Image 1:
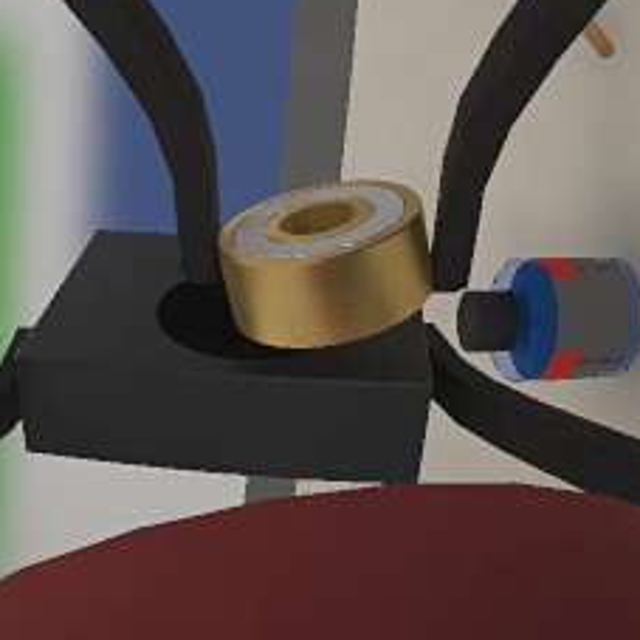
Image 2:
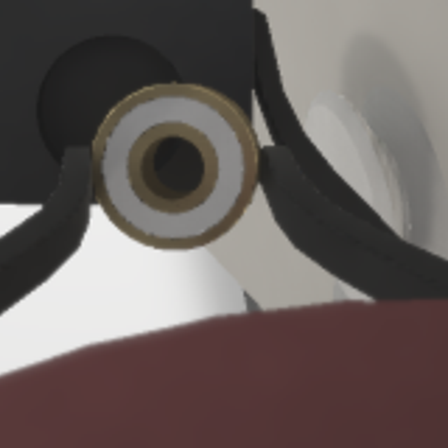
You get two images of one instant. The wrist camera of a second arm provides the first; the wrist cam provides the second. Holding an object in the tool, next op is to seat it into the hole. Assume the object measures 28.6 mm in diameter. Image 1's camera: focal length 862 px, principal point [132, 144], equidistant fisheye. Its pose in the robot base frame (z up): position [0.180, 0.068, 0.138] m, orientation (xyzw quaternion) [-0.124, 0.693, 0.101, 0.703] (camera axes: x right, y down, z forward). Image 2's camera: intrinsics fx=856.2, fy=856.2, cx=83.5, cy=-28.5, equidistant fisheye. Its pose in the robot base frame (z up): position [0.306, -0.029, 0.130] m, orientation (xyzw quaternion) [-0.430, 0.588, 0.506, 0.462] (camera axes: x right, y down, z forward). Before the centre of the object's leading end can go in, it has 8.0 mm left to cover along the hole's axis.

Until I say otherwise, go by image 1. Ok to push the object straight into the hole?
Not yet. Swing the object's back end 13° right and 3° to the near side, pivoting on its leading end. Shift the object 1.23 cm left and 0.95 cm to the far side. Then push it straight in.
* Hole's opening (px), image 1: [249, 309]
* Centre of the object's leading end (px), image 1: [333, 295]
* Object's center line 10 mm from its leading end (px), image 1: [320, 229]
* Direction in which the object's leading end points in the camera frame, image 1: [0.26, 0.94, 0.22]
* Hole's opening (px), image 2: [112, 110]
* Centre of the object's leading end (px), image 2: [182, 162]
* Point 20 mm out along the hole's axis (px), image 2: [112, 118]
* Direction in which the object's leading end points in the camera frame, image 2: [0.26, 0.14, 0.96]
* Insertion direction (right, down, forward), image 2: [0.04, 0.10, 0.99]
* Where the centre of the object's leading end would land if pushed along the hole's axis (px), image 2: [179, 157]
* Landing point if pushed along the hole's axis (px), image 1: [330, 344]
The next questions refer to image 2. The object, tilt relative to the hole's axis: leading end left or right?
Right
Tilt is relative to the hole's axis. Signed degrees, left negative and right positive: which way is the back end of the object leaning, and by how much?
-13°
